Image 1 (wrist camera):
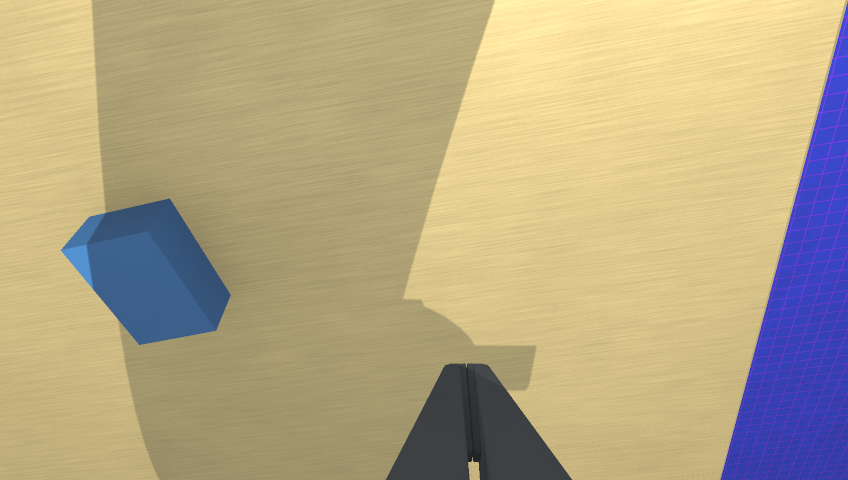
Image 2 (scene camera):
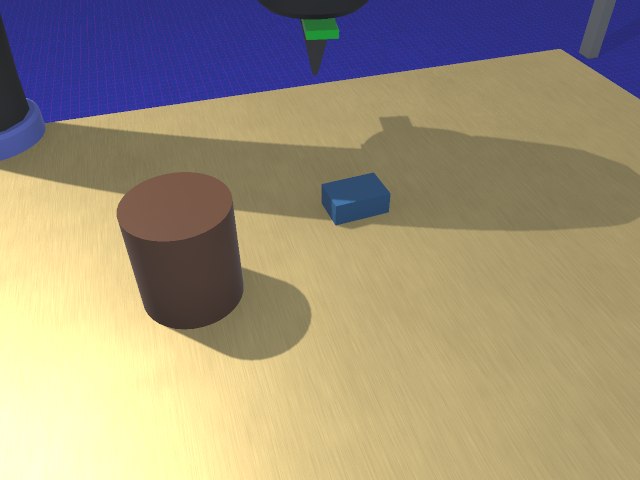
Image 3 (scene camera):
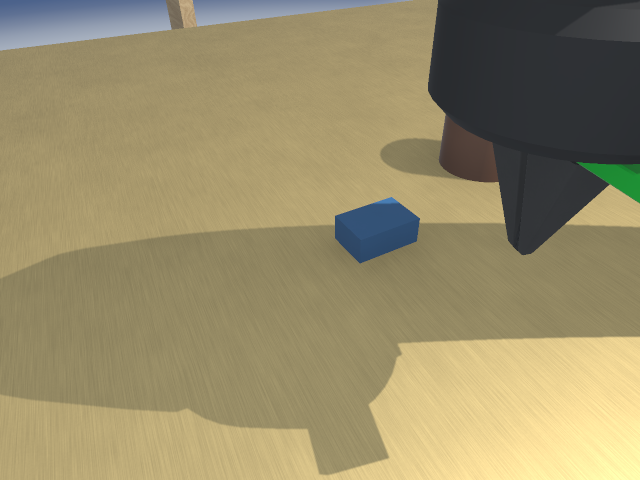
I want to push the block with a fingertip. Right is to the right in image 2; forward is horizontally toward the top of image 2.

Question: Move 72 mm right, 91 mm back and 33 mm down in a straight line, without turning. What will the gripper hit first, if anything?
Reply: Nothing
